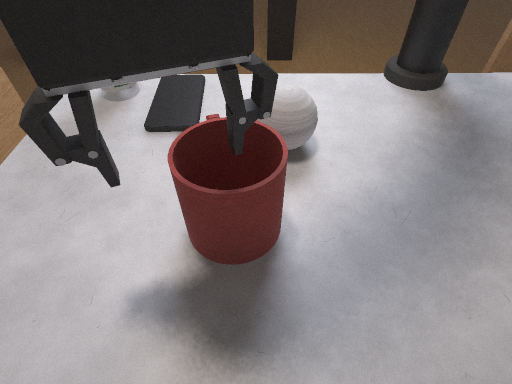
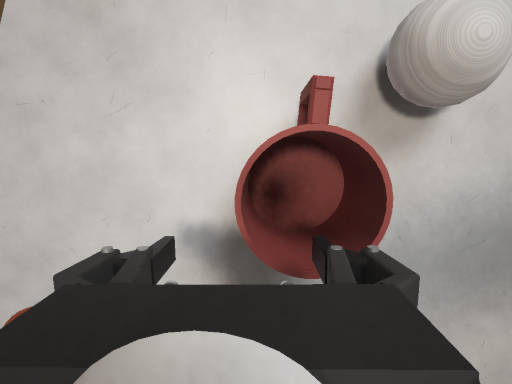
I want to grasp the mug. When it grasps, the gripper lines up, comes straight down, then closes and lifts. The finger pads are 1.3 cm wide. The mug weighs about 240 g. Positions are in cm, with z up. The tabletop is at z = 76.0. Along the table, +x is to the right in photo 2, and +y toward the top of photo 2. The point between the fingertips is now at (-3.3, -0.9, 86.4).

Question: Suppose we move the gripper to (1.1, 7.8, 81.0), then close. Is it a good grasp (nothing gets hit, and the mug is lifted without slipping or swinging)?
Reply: Yes.
